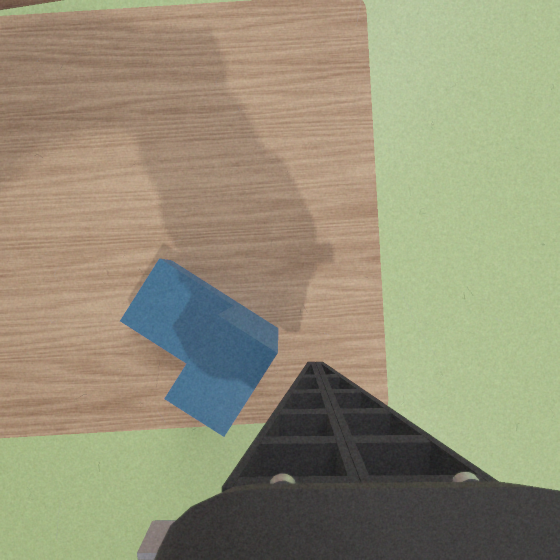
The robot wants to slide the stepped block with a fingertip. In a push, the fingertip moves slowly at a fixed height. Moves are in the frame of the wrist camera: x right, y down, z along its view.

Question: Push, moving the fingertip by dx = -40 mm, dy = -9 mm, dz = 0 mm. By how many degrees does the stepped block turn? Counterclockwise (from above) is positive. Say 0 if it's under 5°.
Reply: 0

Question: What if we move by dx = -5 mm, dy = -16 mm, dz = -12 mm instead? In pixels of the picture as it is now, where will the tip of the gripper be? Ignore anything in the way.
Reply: (308, 348)
